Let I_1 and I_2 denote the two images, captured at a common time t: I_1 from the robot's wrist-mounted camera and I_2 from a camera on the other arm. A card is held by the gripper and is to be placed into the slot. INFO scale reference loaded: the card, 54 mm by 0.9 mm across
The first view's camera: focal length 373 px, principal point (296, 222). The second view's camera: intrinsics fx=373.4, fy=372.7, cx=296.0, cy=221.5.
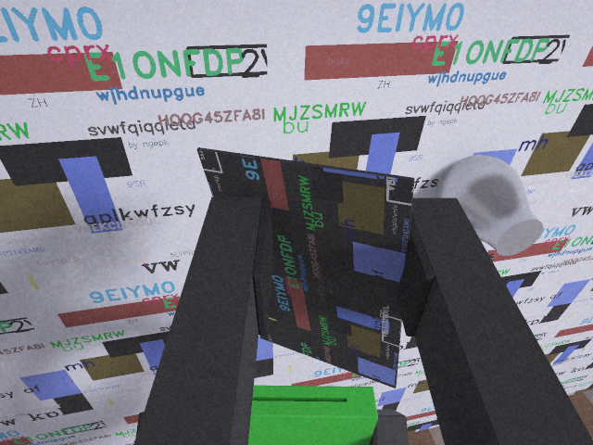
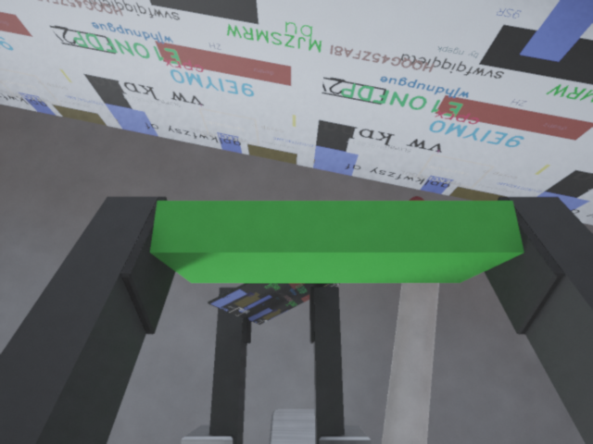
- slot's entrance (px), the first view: (280, 399)
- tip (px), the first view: (323, 360)
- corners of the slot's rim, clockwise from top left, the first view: (215, 396), (344, 397), (345, 401), (214, 400)
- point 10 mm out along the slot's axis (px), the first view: (279, 387)
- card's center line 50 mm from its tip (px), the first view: (308, 269)
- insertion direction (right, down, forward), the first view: [-0.01, 0.77, 0.64]
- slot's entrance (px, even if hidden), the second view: (315, 262)
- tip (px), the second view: (270, 271)
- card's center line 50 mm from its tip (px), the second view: (290, 293)
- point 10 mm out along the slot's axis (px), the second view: (313, 269)
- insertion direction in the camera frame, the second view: [0.00, -0.35, -0.94]
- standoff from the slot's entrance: 25 mm
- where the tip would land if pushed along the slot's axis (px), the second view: (264, 253)
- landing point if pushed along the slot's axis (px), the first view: (319, 392)
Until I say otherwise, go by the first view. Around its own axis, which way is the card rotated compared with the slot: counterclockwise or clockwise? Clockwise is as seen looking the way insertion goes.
clockwise
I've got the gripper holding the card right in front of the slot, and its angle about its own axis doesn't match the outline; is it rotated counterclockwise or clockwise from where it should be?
It's rotated 26° clockwise from where it should be.
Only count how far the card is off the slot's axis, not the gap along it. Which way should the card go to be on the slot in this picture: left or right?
left
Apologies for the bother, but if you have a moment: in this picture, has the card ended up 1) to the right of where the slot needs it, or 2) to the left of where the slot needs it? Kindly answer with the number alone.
1
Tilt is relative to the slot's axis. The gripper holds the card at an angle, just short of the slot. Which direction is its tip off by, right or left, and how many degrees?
Right, 8 degrees
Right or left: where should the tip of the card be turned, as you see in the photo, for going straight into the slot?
left
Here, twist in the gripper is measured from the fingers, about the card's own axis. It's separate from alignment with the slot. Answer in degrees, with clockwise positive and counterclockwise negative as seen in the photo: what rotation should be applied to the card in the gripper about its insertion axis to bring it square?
-25°
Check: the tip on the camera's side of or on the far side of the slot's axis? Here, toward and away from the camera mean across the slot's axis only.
far side
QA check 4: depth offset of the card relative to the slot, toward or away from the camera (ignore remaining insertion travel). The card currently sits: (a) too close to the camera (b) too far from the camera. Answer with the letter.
b
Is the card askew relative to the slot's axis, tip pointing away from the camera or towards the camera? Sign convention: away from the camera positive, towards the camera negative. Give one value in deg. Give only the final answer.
1
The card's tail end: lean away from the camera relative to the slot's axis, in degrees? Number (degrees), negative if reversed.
-1
